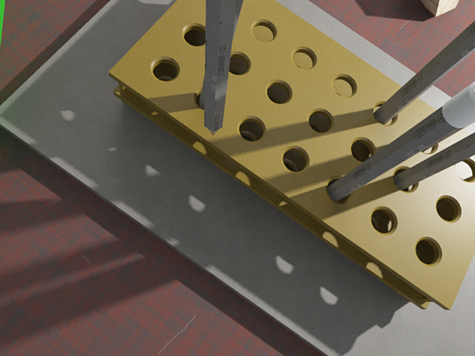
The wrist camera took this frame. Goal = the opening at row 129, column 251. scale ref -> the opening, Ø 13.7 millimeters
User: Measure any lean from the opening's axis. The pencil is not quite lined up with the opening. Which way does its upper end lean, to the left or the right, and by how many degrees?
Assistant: To the left, 5°

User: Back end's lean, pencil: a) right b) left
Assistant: b

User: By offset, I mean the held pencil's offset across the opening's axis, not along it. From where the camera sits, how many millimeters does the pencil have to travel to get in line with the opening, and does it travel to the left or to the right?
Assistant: 18 mm, to the right

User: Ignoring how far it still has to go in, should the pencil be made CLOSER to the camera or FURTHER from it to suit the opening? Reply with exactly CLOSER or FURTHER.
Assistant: FURTHER
